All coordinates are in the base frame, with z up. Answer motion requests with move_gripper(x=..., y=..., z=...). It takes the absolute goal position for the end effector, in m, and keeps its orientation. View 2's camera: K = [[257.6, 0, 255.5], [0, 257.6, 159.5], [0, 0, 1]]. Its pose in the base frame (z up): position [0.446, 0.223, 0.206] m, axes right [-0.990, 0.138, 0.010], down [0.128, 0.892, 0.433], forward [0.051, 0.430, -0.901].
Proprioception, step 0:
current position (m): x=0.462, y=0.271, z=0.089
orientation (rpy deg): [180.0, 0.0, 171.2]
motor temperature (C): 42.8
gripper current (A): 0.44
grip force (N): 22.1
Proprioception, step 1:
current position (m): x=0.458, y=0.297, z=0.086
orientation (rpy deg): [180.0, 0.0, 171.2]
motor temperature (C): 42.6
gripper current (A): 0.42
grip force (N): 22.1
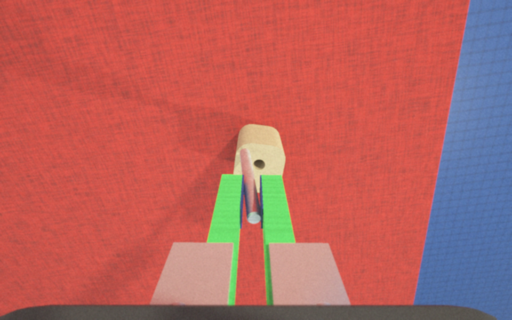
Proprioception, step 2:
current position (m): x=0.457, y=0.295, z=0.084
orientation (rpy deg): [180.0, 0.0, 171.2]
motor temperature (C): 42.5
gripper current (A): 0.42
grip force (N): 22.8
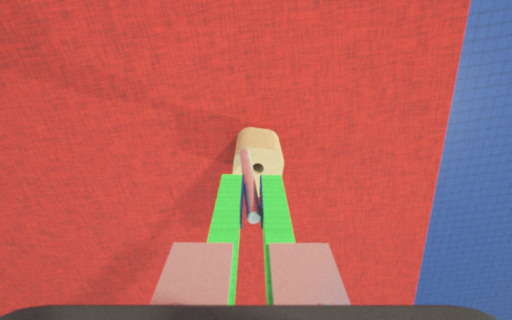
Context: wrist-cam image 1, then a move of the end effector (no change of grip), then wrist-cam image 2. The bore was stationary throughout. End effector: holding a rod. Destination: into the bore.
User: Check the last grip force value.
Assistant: 22.8 N
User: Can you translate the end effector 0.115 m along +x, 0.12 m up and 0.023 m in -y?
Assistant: move_gripper(x=0.572, y=0.272, z=0.204)
